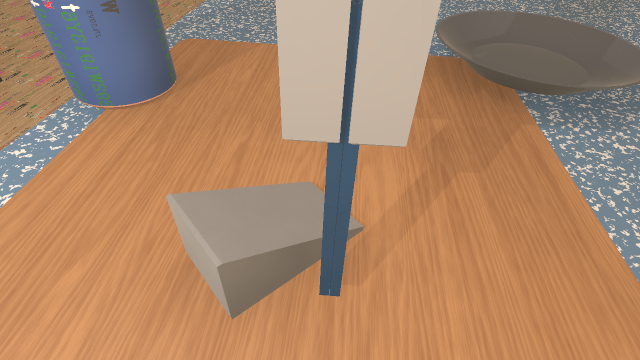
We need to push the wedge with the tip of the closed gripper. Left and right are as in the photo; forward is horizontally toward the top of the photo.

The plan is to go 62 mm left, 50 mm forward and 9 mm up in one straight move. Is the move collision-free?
No.
